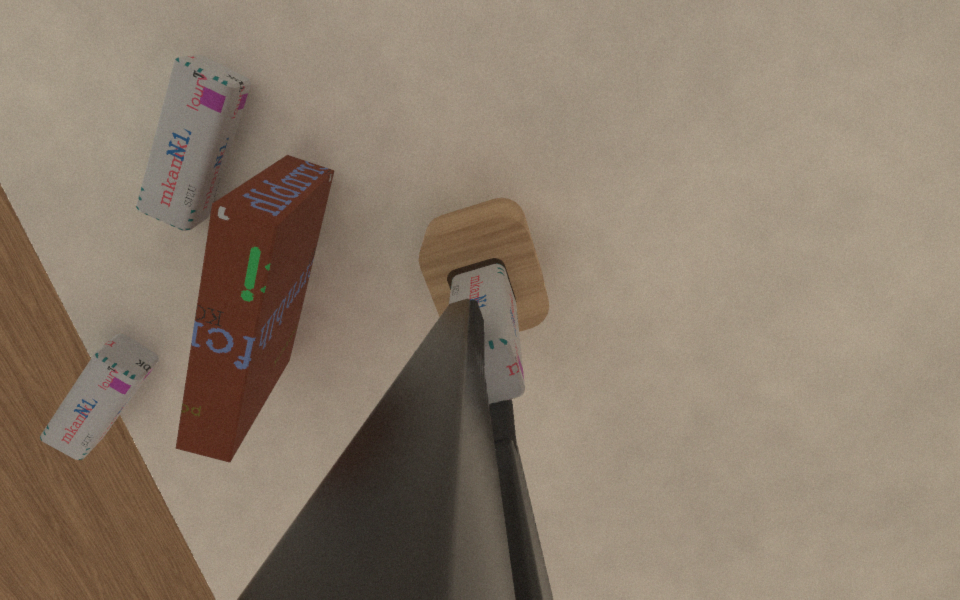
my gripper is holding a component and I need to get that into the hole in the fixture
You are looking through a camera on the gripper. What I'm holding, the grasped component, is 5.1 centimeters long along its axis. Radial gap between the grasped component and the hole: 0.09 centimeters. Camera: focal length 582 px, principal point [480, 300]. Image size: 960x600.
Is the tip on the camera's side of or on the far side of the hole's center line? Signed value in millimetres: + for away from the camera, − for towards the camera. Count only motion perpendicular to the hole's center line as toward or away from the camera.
0.3
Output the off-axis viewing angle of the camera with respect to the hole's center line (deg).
24.2°
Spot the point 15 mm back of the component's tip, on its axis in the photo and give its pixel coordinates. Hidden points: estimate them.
[484, 312]
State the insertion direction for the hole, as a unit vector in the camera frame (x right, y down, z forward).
[0.01, -0.43, 0.90]
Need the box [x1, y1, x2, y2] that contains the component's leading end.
[453, 263, 514, 319]
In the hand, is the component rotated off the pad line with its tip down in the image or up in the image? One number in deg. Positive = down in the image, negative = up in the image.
-2.6
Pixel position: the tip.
[484, 292]
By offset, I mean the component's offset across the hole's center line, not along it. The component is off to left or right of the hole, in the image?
Right
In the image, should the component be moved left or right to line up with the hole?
Left
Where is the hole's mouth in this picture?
[481, 290]
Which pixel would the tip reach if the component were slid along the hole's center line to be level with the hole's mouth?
[484, 291]
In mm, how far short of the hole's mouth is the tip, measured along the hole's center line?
1.1 mm
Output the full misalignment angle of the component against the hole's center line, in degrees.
0.3°
